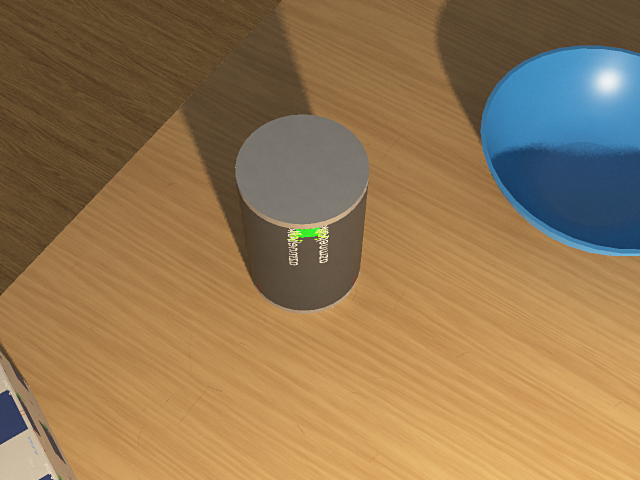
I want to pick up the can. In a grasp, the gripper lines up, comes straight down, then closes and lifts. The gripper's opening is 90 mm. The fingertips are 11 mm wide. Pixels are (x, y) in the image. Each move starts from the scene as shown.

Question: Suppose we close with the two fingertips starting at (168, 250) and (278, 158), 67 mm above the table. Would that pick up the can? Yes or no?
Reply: No

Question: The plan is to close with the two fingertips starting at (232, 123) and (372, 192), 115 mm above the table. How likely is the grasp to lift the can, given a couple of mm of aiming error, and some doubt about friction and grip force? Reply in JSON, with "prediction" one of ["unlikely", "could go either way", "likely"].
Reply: {"prediction": "unlikely"}

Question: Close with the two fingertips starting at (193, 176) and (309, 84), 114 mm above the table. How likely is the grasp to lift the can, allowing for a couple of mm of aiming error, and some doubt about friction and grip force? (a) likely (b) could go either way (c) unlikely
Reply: c

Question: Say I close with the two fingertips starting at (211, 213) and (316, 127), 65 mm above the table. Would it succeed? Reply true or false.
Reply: false

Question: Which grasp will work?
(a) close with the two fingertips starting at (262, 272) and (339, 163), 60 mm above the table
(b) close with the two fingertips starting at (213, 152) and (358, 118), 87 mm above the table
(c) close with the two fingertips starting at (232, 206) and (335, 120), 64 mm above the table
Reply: (a)

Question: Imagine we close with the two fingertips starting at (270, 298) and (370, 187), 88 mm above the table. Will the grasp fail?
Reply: Yes

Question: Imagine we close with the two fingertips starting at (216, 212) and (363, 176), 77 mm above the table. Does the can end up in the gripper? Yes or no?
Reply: Yes

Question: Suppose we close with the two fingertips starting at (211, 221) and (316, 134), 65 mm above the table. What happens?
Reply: It slips out as the fingers close.
